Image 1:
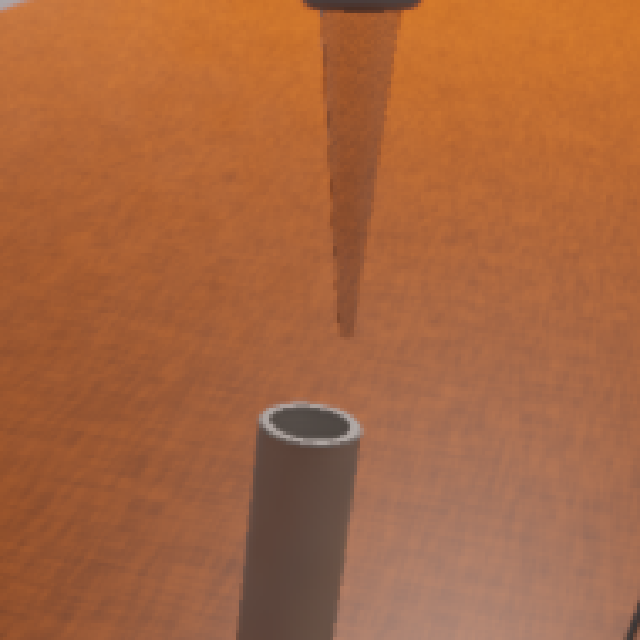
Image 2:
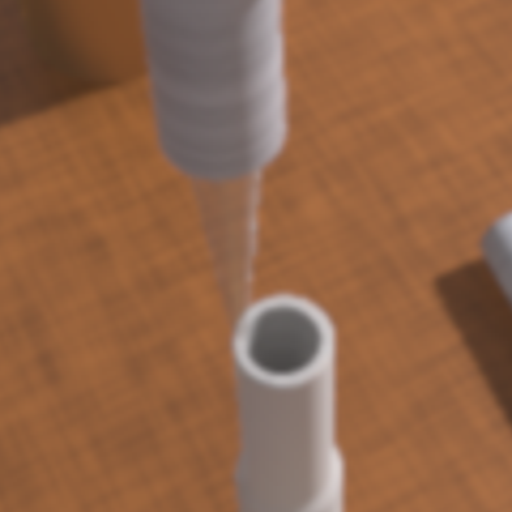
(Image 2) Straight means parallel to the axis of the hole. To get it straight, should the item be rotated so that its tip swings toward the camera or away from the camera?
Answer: Away from the camera

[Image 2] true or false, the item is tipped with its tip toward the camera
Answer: true

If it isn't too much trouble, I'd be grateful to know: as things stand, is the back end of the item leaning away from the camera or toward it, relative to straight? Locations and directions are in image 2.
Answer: Away

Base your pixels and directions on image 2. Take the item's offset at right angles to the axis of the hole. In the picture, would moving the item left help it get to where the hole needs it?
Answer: No

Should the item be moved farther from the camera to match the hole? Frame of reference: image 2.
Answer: Yes

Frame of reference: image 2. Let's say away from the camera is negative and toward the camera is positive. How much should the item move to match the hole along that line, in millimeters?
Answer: -8 mm

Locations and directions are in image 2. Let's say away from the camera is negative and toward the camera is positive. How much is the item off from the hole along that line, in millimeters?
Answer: +8 mm
